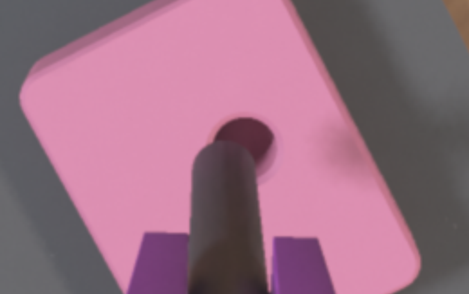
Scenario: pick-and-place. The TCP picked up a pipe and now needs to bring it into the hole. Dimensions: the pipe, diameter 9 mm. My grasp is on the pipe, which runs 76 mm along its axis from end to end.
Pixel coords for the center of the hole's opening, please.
(244, 150)
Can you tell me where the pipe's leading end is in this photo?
(223, 171)
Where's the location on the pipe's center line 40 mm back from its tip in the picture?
(227, 264)
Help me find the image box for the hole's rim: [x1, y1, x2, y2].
[212, 118, 277, 181]
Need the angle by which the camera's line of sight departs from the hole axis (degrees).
14.9°
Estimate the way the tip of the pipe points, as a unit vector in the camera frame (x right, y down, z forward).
[0.03, -0.18, 0.98]
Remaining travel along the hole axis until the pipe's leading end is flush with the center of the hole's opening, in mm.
Hard to tell from nearly end-on: roughly 10 to 36 mm. A side view would settle it.
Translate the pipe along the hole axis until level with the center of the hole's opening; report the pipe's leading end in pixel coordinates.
(222, 136)
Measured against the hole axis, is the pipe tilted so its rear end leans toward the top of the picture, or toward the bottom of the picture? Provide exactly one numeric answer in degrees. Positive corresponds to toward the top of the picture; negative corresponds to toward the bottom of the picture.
0.0
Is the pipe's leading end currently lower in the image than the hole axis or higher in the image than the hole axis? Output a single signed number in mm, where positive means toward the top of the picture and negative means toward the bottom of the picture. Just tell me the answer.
2
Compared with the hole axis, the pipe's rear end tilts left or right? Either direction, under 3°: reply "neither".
neither
